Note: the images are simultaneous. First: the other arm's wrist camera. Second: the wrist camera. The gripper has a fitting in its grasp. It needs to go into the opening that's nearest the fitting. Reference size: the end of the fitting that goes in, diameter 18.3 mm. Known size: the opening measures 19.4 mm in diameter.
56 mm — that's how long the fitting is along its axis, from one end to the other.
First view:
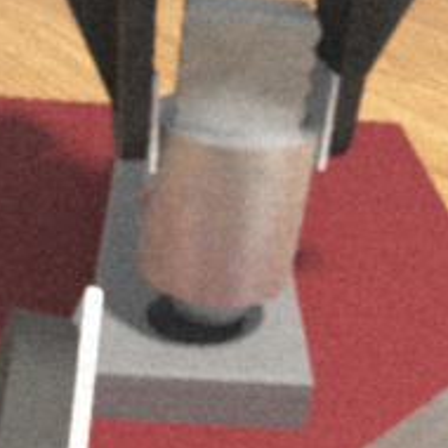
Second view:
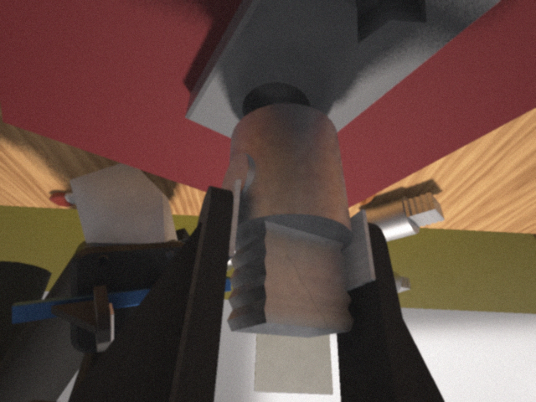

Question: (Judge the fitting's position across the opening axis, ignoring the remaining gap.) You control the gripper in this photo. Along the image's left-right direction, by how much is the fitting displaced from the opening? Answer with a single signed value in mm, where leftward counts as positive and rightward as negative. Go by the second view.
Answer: -2.0 mm
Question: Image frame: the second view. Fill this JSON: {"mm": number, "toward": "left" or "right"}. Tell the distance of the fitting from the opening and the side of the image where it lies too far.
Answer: {"mm": 2.0, "toward": "right"}
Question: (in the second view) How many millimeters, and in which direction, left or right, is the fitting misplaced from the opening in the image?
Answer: 2.0 mm, right
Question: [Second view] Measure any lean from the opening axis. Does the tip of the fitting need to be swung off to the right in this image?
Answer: Yes.
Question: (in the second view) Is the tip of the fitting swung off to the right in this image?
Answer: No.
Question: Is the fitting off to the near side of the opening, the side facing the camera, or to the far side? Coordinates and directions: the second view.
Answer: far
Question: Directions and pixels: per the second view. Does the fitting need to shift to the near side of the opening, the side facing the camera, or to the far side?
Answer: near
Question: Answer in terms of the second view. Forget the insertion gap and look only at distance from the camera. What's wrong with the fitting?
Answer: Too far from the camera.
